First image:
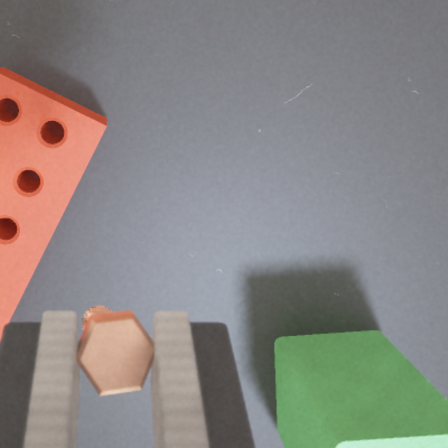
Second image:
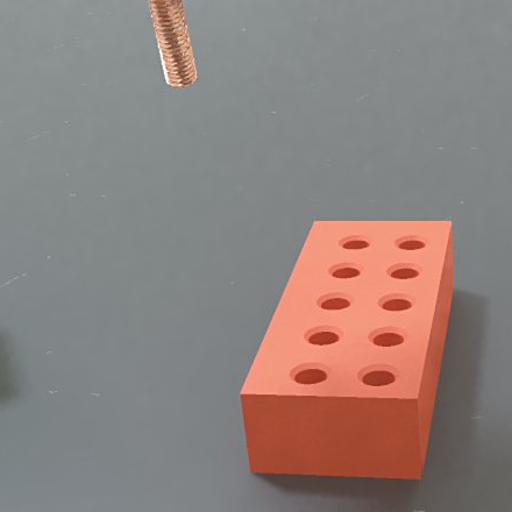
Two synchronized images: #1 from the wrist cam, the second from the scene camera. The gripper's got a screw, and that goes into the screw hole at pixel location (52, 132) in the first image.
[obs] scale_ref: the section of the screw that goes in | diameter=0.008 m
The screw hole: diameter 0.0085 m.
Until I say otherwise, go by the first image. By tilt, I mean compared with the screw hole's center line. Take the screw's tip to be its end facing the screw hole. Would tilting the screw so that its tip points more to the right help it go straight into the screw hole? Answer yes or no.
yes

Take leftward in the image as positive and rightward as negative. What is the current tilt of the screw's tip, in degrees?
6°

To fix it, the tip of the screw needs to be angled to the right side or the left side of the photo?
It needs to be angled to the right side.

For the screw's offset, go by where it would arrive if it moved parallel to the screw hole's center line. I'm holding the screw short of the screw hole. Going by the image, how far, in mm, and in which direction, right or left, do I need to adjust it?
17.9 mm, left

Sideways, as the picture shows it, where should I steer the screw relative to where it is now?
Further left

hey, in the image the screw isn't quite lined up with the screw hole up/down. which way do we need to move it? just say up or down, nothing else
up

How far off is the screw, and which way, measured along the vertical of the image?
34.6 mm toward the bottom

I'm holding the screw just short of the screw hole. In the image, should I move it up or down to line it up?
up

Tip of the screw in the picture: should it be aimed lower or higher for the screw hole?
higher
